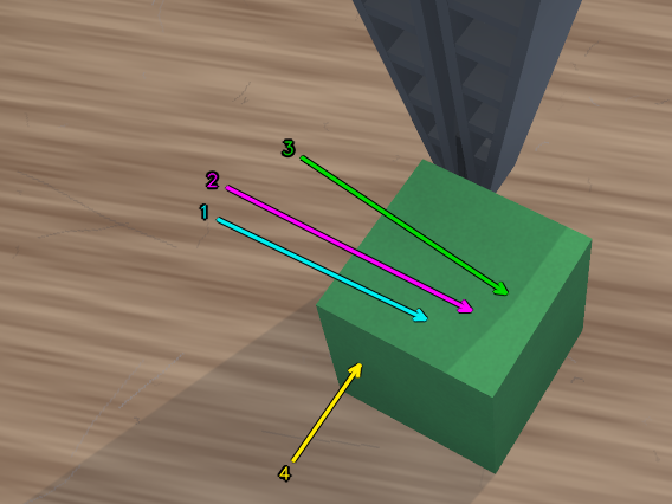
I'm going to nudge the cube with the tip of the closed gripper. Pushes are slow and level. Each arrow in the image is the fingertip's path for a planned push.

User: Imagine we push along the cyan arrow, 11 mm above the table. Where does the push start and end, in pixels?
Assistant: From (218, 219) to (425, 318)

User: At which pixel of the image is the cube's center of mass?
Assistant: (459, 318)

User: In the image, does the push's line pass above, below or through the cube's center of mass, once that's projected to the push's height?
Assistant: Through it

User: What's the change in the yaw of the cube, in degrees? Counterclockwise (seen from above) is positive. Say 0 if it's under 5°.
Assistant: 0
